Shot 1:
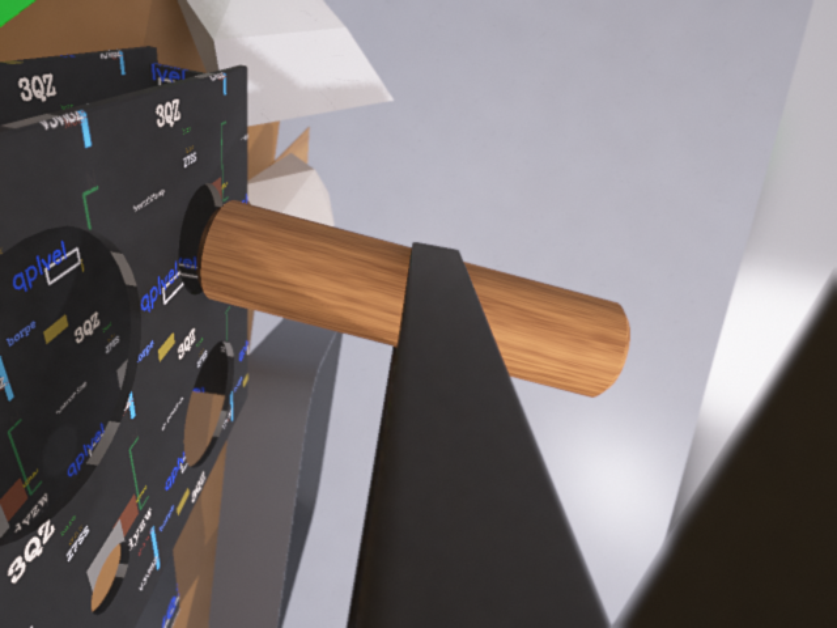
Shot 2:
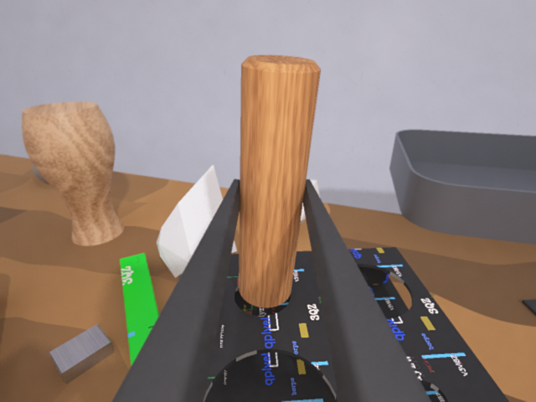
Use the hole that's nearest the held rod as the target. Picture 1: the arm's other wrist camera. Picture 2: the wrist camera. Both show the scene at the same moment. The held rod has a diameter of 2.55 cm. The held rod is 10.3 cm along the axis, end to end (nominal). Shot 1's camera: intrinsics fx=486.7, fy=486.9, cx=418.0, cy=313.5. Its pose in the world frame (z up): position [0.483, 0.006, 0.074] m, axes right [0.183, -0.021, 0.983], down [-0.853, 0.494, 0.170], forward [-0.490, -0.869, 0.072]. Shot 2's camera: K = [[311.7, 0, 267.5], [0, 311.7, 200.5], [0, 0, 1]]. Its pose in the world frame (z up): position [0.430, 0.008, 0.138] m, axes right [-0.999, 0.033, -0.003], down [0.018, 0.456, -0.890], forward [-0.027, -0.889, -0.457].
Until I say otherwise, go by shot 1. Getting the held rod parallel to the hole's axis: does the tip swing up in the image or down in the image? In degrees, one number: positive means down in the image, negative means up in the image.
5
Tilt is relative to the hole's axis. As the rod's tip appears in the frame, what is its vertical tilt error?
Tip tilted up
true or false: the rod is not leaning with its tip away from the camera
false
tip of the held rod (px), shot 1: (217, 248)
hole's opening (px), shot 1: (203, 240)
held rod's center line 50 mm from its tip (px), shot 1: (409, 298)
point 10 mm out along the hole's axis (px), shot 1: (244, 247)
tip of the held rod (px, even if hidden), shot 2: (264, 289)
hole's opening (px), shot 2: (262, 293)
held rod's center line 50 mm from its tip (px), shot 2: (271, 202)
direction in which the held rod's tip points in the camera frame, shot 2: [-0.06, 0.85, 0.52]
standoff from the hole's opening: 3.6 mm
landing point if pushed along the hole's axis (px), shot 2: (265, 294)
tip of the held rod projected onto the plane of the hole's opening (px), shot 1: (202, 245)
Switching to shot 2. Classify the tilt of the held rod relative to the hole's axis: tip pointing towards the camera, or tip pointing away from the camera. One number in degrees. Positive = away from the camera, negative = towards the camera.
4
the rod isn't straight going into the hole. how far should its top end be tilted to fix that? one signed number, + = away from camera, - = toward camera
+4°
